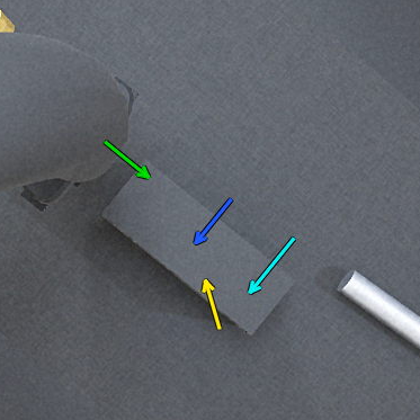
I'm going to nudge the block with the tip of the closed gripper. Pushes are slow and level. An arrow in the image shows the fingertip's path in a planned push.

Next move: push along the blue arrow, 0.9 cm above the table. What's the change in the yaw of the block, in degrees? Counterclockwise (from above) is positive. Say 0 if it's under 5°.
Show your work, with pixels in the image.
The push goes from (230, 200) to (196, 242).
In the image, it goes mostly down.
The center of mass is at (193, 247).
The push's line passes through the center of mass.
Pushing down, through the center of mass, slides it with almost no turn.
Answer: 0
